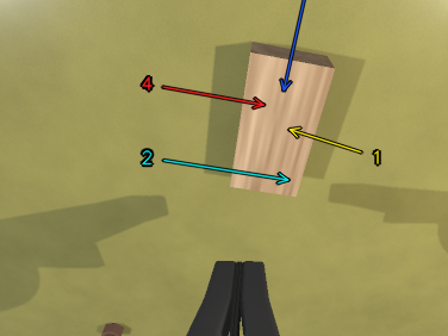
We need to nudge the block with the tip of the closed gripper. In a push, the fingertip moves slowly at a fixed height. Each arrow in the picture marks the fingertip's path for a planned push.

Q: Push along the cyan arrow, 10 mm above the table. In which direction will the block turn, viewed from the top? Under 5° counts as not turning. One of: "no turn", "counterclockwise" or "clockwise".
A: counterclockwise
